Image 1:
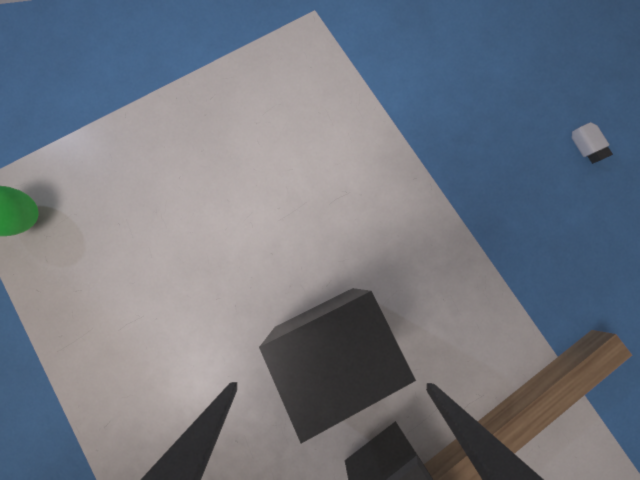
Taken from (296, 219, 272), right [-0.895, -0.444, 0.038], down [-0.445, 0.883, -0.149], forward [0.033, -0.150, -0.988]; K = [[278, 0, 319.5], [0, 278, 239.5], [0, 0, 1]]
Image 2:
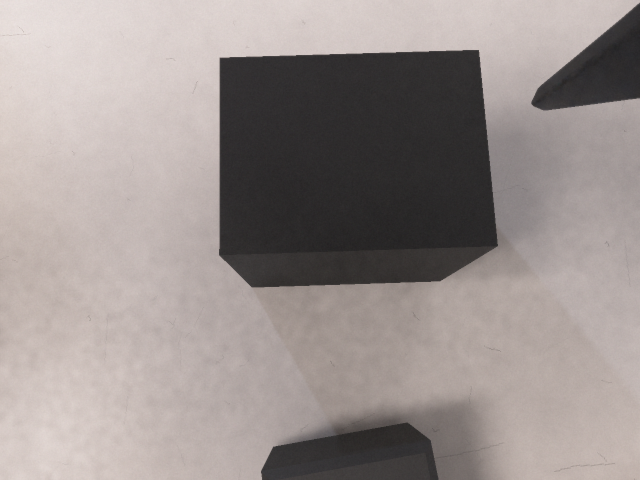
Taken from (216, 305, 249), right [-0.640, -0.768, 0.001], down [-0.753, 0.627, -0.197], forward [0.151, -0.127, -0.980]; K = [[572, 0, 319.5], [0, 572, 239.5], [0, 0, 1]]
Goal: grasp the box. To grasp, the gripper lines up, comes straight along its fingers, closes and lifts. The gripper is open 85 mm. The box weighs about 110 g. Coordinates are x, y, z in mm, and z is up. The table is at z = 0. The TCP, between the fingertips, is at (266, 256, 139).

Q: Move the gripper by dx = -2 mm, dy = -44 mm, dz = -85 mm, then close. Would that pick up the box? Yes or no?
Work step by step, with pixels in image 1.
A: Open fingertips: (295, 290) and (405, 292)
Their height above the table: 54 mm
Way in: clear.
The fingers overlap it by 30 mm from their tips.
They meet a corner or a slope.
That's too steep for friction to hold.
Answer: No
